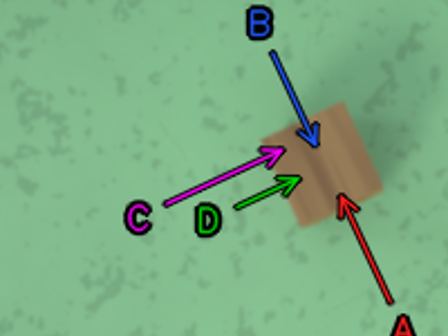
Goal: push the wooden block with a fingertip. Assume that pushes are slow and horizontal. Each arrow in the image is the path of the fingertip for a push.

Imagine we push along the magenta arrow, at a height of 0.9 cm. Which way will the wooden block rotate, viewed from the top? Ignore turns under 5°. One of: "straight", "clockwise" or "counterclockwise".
clockwise

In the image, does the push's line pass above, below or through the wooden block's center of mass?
Above it

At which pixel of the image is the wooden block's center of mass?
(324, 167)

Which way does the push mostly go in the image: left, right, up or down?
right

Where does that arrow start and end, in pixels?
From (165, 204) to (281, 150)
